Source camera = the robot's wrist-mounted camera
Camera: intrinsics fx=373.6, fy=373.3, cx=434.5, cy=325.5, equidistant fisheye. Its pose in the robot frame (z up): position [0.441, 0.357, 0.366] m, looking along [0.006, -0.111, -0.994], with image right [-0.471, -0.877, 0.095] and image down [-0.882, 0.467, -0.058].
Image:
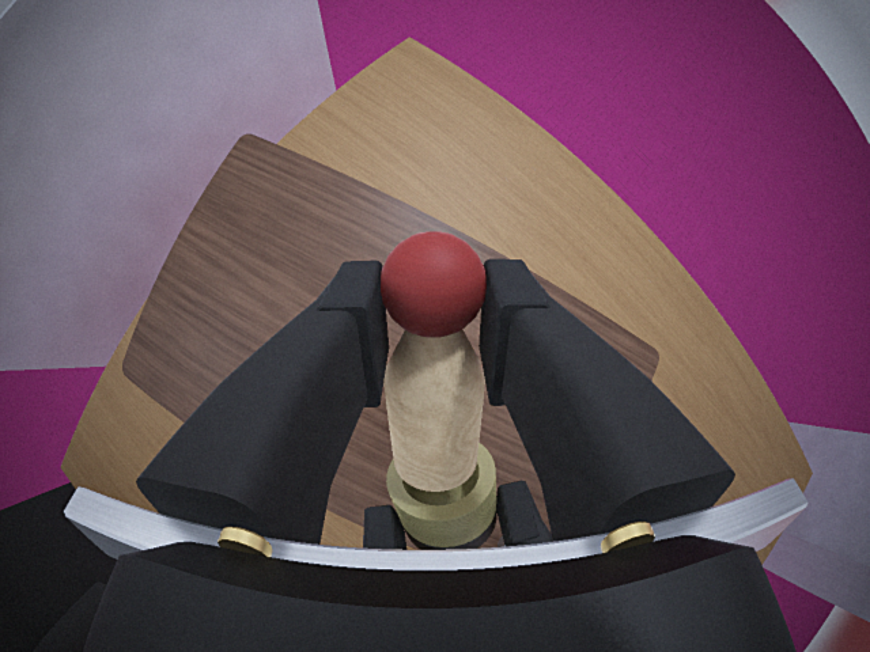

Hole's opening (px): (440, 473)
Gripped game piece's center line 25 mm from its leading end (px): (434, 405)
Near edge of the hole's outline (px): (447, 504)
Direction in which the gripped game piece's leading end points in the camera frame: [0.01, 0.85, 0.52]
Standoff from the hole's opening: 11.7 mm
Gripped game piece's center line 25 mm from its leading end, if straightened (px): (423, 405)
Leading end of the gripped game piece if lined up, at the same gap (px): (435, 453)
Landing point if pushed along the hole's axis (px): (439, 478)
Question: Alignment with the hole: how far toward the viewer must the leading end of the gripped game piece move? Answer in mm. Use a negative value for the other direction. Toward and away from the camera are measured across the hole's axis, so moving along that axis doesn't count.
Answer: -2.3
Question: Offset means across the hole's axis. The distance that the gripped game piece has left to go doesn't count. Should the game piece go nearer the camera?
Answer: No
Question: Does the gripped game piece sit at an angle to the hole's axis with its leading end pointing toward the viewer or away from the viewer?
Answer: Away
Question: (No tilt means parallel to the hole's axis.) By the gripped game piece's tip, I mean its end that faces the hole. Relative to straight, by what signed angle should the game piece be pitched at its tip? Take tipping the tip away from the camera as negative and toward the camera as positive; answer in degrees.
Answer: +2°
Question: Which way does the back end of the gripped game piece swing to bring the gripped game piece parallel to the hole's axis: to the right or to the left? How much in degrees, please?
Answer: 7 degrees left
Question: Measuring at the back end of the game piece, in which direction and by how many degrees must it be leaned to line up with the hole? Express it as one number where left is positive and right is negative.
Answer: +7°
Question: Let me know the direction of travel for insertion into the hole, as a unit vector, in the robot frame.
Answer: [-0.81, 0.22, -0.54]
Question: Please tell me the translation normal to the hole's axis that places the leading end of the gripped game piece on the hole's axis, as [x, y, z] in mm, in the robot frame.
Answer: [1.0, -0.9, -1.9]
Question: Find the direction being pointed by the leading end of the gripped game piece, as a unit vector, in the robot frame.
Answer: [-0.75, 0.33, -0.57]
